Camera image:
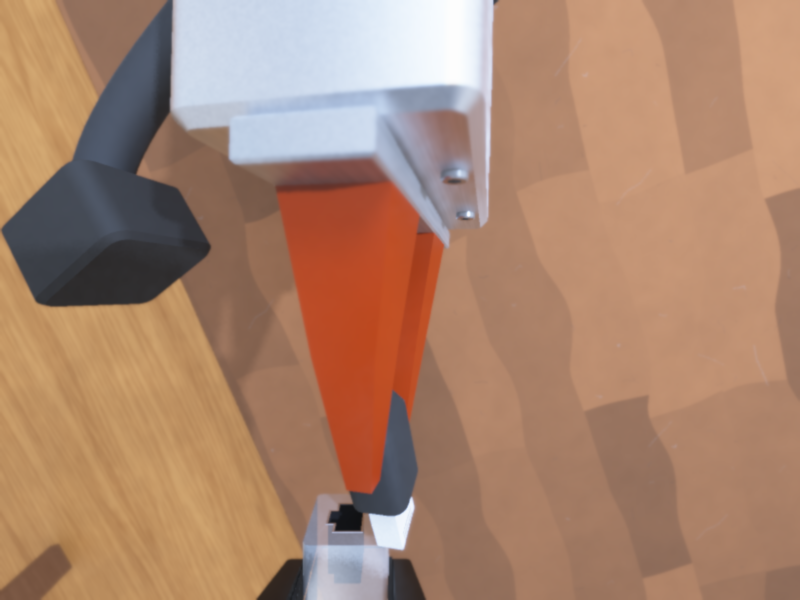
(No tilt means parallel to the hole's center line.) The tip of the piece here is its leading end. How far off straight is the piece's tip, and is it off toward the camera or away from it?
20°, away from the camera
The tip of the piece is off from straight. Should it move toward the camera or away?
toward
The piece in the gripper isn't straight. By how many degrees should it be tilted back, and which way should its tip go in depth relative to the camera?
20°, tip toward the camera
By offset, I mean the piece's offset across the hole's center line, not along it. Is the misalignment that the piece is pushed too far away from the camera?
No
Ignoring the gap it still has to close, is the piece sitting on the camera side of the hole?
Yes
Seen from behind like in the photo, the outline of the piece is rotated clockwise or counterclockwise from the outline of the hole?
clockwise
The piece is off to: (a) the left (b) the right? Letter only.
b
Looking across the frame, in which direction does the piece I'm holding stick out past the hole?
To the right.
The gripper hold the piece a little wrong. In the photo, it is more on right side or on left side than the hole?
Right side
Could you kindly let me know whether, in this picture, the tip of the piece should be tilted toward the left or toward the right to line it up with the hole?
The tip should be tilted toward the left.
